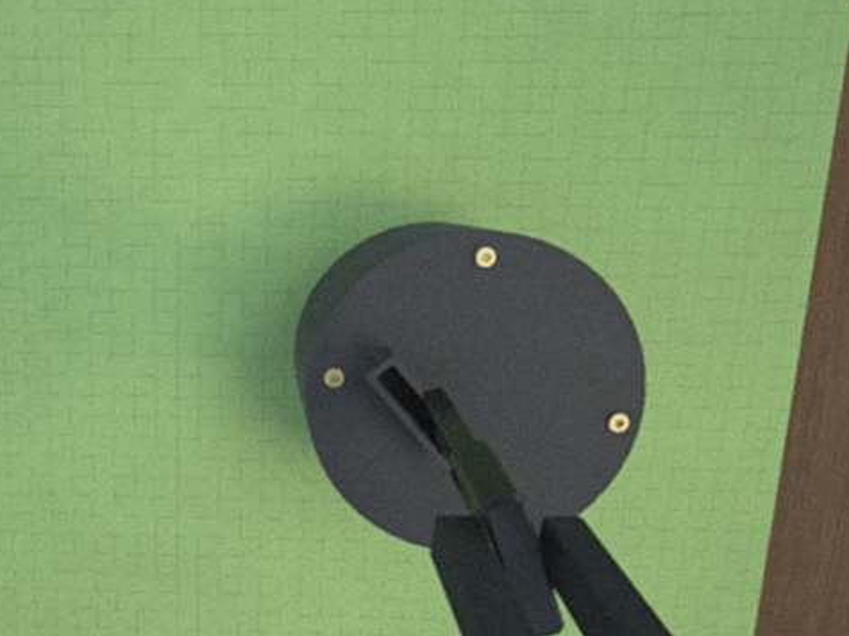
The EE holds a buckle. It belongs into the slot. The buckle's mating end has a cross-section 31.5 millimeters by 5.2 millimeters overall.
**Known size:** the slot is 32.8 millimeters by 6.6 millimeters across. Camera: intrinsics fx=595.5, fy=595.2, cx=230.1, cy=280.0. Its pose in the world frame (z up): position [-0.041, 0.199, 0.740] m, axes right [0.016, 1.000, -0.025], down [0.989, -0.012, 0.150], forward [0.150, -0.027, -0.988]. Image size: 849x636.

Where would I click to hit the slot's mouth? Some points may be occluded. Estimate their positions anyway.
(419, 412)

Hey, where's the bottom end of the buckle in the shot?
(447, 434)

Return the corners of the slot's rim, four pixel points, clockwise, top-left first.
(374, 378), (393, 363), (463, 447), (445, 461)

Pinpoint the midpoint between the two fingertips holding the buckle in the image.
(503, 532)

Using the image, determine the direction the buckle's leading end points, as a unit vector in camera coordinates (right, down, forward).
[0.02, -0.33, 0.95]

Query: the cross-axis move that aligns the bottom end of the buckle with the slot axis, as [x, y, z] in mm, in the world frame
[1.0, -2.0, 0.0]

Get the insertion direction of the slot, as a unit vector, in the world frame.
[0.00, 0.00, -1.00]

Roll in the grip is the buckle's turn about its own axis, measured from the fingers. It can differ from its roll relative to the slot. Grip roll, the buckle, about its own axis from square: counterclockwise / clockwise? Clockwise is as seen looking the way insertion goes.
counterclockwise

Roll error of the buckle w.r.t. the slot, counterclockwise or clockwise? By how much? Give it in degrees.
18° clockwise

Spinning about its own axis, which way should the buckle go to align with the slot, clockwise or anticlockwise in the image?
It should go anticlockwise.

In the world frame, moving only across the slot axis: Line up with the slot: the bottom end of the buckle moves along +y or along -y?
-y

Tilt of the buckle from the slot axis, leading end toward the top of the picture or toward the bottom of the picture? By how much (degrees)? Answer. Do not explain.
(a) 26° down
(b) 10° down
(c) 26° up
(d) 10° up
d
